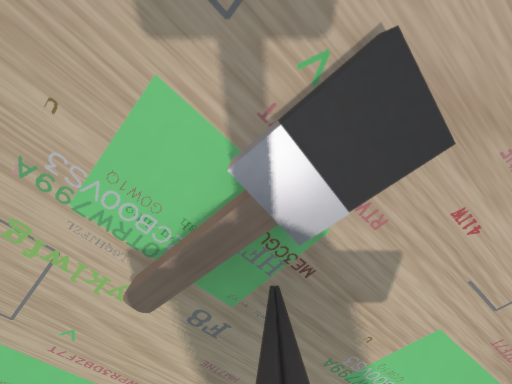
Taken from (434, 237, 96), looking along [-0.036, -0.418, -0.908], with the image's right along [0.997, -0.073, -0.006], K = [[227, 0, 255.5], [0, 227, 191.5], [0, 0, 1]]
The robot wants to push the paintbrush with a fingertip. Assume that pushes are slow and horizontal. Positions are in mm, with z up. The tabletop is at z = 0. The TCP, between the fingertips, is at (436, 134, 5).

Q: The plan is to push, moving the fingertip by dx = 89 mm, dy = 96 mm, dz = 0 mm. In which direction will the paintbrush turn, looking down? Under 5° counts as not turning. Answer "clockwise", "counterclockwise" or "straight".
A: straight

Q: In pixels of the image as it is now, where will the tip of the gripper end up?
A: (509, 85)

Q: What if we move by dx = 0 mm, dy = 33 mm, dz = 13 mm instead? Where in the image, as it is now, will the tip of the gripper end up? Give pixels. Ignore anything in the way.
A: (272, 260)
